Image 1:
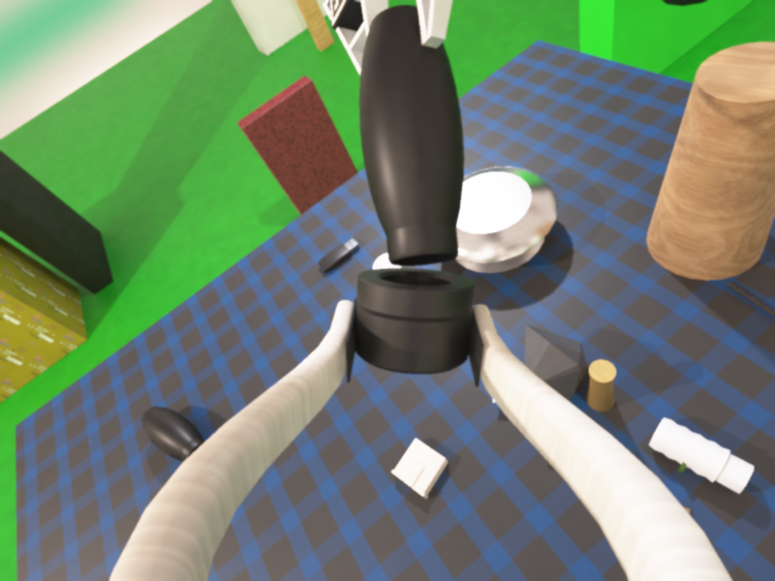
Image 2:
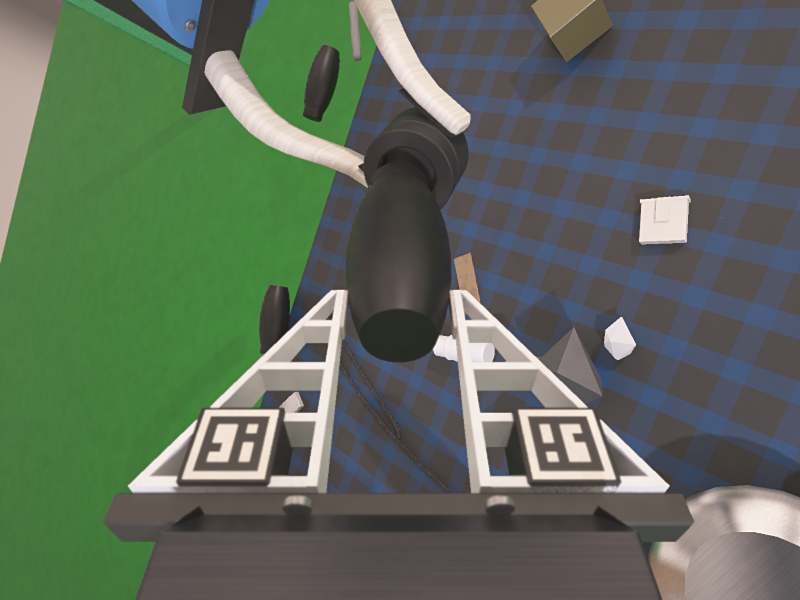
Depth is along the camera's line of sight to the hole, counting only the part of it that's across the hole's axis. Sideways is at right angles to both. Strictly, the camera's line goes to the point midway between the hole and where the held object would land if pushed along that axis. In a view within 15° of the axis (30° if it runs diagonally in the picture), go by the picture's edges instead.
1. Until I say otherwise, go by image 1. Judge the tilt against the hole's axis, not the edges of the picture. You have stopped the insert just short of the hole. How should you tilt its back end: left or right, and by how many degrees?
Right, 10°

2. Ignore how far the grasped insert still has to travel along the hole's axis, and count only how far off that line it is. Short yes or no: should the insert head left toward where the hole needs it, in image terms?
Yes

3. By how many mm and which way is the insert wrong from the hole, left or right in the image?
2 mm right

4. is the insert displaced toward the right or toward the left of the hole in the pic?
toward the right

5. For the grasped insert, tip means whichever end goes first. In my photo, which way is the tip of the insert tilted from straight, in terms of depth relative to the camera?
Toward the camera

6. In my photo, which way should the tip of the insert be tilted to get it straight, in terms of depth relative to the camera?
Away from the camera
